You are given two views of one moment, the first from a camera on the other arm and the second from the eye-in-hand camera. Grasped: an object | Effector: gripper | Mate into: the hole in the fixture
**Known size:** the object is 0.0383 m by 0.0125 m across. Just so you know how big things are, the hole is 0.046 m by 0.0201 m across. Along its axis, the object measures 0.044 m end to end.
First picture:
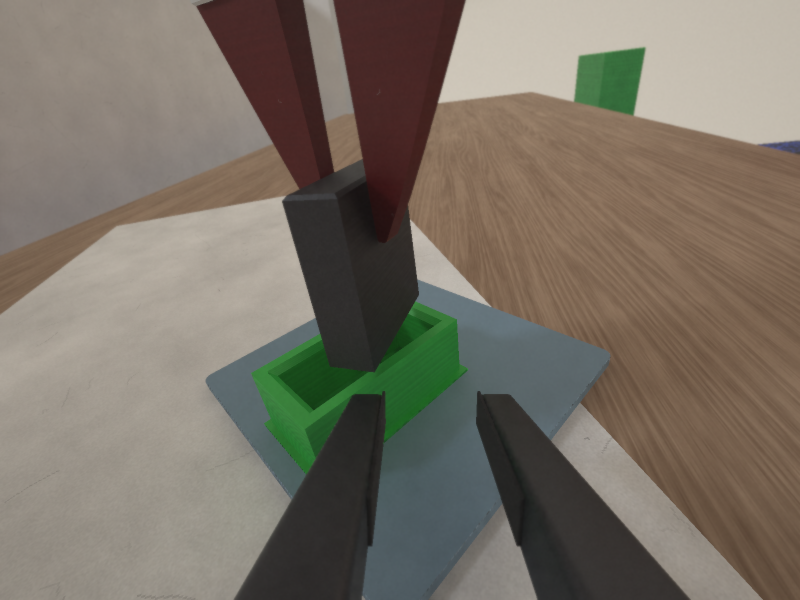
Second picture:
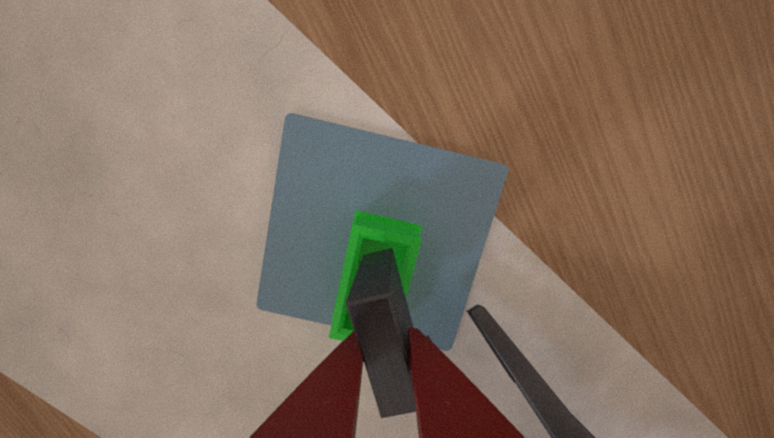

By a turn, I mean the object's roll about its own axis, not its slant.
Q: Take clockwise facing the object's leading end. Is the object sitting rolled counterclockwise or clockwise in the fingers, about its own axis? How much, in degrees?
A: clockwise, 15°
